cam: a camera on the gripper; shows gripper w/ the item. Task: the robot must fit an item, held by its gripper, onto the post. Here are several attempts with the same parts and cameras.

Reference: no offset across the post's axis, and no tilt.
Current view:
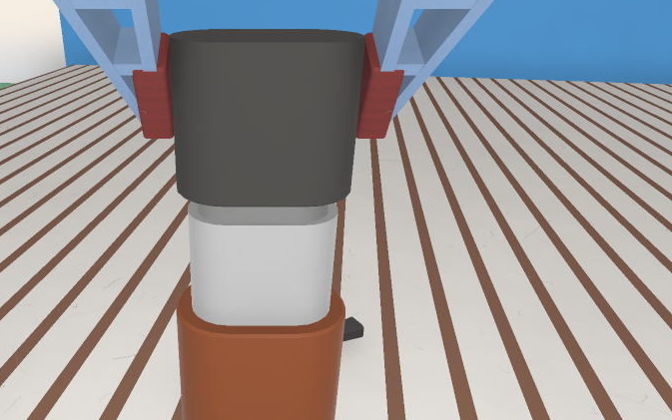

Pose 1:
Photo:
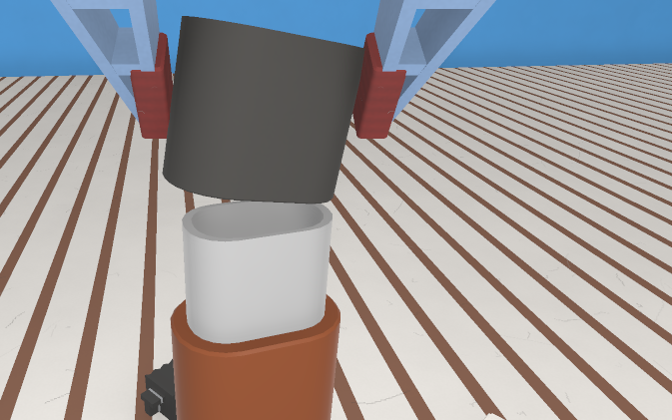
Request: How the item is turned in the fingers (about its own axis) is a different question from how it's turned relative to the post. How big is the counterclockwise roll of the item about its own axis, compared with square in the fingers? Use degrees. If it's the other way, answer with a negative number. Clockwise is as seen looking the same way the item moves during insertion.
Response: 23
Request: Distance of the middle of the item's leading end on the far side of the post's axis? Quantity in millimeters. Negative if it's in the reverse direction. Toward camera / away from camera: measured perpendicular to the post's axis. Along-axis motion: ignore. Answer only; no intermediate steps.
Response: 1
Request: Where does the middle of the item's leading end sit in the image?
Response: [249, 185]

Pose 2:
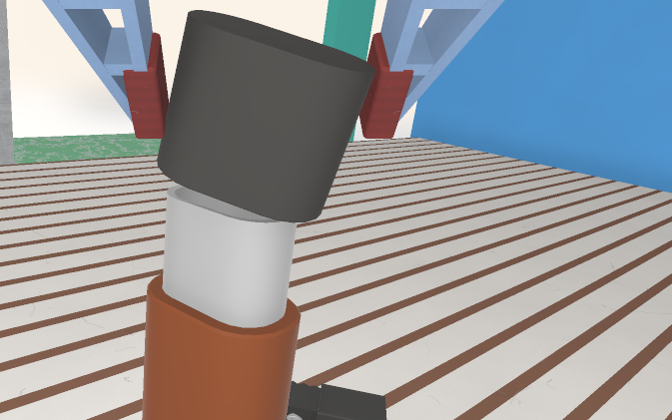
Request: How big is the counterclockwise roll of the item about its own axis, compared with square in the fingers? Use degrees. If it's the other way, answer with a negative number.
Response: -16
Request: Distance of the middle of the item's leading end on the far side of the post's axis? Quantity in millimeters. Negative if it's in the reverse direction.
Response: -6
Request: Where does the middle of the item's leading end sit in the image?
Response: [240, 183]

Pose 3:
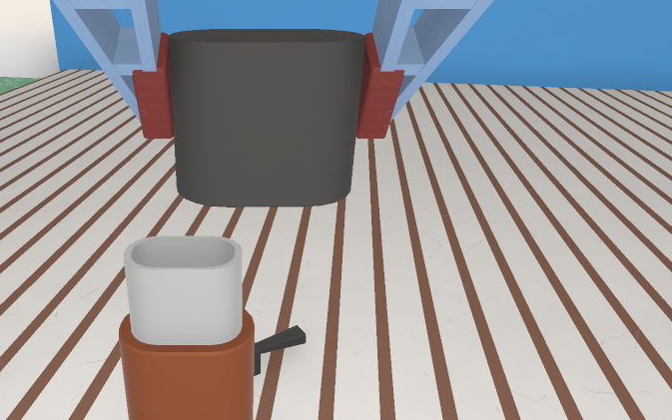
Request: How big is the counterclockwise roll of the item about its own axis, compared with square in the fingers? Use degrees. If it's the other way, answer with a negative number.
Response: 1
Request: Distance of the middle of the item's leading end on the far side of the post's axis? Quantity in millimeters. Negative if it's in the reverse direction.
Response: -23
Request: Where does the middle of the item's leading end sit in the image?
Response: [263, 186]

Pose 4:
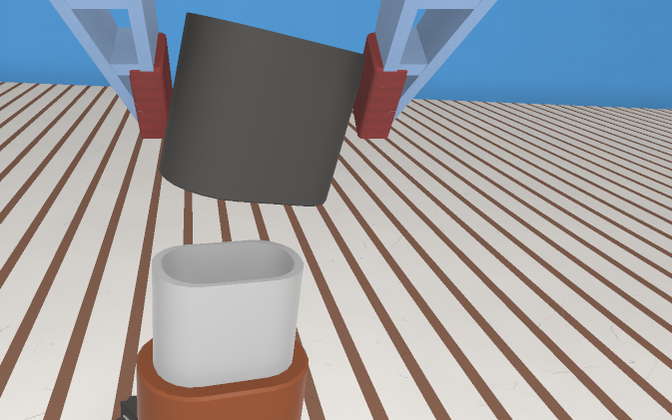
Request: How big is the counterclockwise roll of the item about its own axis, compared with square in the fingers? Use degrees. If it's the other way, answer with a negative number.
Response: 27
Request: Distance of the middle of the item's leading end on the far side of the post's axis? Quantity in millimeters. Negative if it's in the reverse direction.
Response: 5
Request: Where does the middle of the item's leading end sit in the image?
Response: [244, 185]
